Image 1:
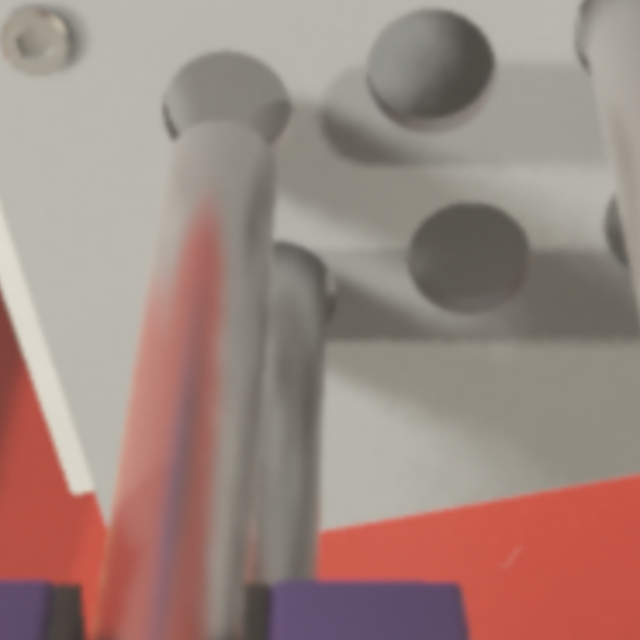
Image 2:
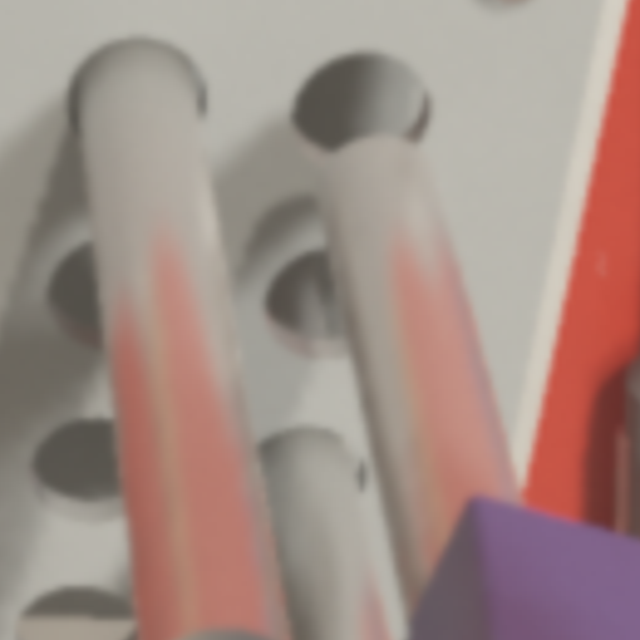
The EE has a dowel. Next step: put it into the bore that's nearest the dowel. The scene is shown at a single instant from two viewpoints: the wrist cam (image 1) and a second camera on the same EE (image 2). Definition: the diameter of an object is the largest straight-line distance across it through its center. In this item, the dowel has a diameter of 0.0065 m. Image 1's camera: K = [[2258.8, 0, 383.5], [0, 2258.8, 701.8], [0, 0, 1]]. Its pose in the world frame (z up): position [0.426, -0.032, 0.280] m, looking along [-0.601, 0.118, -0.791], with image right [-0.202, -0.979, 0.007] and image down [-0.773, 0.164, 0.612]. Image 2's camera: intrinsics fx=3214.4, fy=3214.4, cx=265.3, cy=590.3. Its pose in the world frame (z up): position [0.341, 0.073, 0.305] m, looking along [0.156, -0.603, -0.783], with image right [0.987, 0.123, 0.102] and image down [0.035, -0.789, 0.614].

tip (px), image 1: (221, 174)
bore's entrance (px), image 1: (227, 113)
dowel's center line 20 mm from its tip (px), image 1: (202, 345)
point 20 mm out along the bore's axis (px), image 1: (210, 265)
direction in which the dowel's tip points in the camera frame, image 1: [-0.01, -0.62, 0.79]
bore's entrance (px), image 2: (361, 114)
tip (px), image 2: (376, 189)
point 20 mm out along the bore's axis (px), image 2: (410, 311)
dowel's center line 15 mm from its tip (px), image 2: (413, 345)
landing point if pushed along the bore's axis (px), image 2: (357, 113)
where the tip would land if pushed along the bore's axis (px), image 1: (227, 116)

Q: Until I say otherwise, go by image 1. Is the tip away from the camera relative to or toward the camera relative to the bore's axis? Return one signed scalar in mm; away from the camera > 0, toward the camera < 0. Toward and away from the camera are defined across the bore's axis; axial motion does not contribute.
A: 0

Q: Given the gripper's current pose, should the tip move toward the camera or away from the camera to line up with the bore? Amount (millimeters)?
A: 0 mm
